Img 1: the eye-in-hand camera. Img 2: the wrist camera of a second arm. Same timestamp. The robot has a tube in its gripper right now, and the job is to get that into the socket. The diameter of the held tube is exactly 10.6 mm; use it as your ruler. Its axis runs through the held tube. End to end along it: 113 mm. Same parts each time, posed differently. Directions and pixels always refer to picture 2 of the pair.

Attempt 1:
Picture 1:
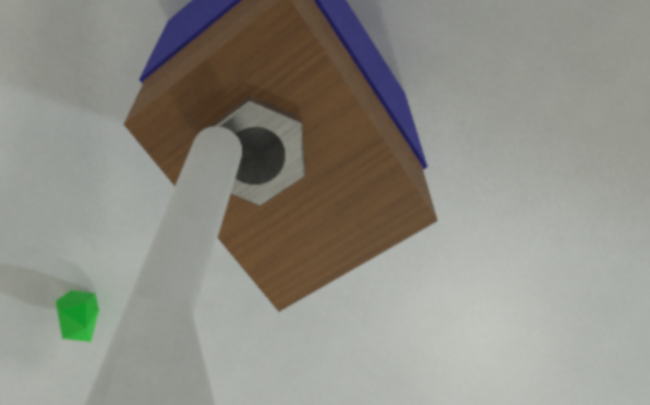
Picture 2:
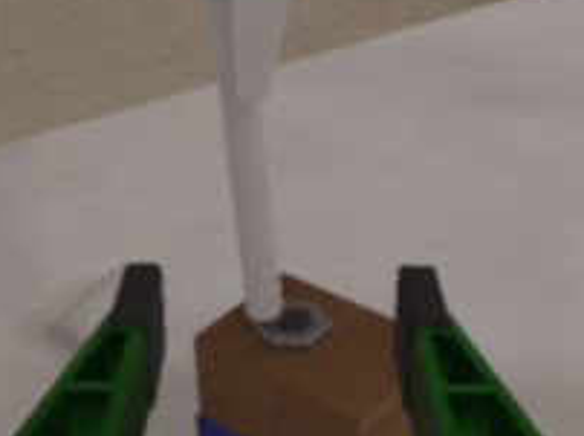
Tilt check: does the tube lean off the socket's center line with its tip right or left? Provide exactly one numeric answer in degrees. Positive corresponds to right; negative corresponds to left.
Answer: 3
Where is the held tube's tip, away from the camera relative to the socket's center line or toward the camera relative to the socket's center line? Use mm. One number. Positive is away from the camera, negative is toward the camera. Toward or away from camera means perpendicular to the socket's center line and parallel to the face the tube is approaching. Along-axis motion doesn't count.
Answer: 0.8
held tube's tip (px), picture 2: [264, 309]
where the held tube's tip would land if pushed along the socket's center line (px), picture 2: [264, 319]

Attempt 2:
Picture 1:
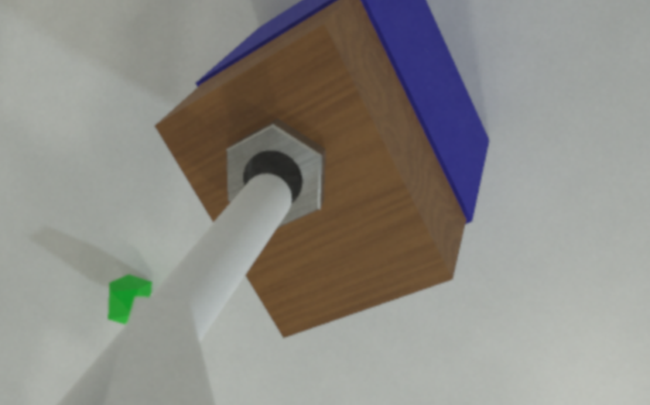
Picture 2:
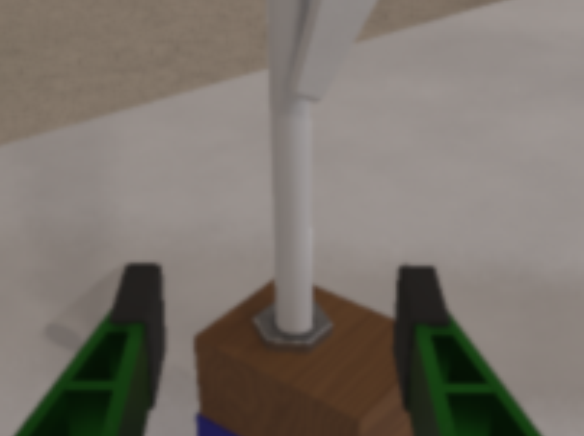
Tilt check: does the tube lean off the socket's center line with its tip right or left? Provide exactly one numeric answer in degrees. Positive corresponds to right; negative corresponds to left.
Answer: 0
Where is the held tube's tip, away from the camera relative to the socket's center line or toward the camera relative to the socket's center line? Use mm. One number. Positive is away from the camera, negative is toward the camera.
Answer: -3.7
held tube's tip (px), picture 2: [294, 323]
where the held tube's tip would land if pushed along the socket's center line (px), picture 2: [294, 327]
